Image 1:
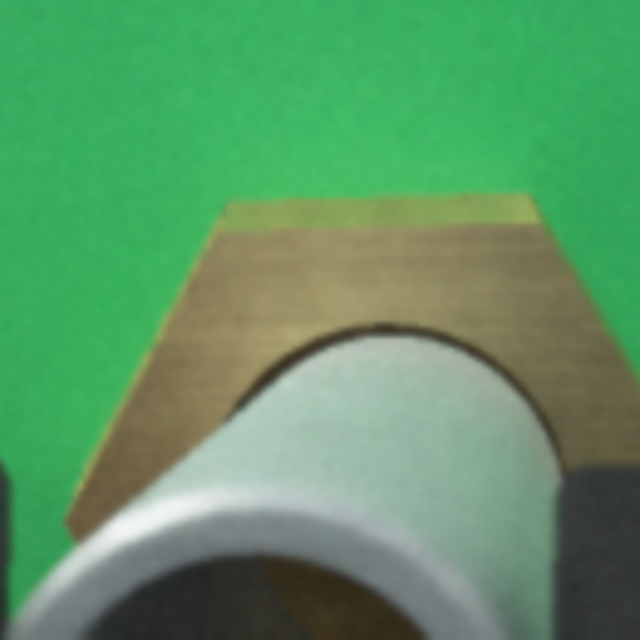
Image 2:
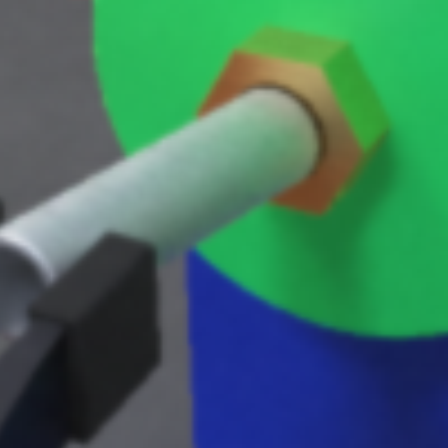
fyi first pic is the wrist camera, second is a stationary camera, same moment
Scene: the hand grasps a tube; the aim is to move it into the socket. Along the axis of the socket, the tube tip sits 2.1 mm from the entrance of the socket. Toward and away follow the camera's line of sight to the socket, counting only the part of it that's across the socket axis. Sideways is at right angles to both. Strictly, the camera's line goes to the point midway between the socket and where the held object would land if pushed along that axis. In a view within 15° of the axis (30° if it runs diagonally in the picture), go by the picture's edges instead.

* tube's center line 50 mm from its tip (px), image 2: (77, 251)
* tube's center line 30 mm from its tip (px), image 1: (345, 612)
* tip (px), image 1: (392, 516)
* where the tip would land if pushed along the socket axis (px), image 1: (392, 506)
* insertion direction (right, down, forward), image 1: [0.00, 0.09, 1.00]
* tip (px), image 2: (273, 137)
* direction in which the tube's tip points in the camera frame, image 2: [0.52, -0.29, 0.81]
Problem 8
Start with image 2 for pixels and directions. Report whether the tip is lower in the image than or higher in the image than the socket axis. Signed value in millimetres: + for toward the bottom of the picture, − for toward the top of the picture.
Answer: 0.0
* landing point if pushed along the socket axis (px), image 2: (279, 131)
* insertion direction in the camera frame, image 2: [0.47, -0.39, 0.79]
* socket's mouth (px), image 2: (278, 133)
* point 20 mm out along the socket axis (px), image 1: (388, 627)
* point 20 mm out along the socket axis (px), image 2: (213, 190)
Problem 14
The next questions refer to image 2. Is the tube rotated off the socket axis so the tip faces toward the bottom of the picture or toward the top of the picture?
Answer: down
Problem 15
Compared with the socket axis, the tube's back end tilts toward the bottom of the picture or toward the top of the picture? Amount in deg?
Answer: up, 7°
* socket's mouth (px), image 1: (386, 513)
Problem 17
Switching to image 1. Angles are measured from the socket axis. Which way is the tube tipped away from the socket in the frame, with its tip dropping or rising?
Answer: dropping
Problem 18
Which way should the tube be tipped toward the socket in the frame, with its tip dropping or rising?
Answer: rising
